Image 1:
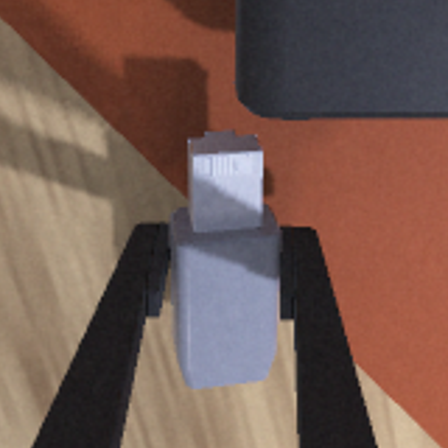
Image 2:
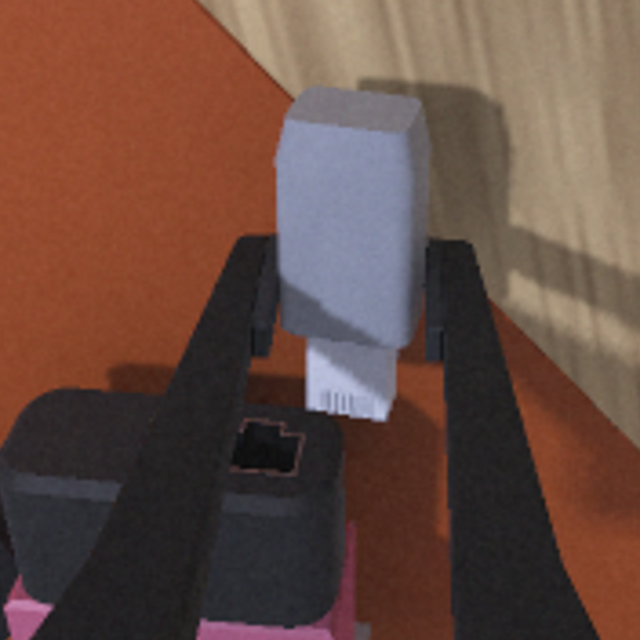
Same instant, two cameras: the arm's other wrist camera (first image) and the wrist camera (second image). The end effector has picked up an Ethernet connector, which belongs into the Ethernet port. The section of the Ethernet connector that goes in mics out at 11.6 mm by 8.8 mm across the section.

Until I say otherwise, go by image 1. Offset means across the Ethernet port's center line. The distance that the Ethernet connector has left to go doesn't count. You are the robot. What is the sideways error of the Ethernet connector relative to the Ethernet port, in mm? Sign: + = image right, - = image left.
-14.2 mm

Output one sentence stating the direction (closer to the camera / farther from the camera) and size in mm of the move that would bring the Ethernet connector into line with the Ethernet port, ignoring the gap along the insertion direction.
Move it 1.9 mm closer to the camera.

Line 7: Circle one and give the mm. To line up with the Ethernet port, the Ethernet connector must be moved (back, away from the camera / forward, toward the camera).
Forward, toward the camera, 1.9 mm

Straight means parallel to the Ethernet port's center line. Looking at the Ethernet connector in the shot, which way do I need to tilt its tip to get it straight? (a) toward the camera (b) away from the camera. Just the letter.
b
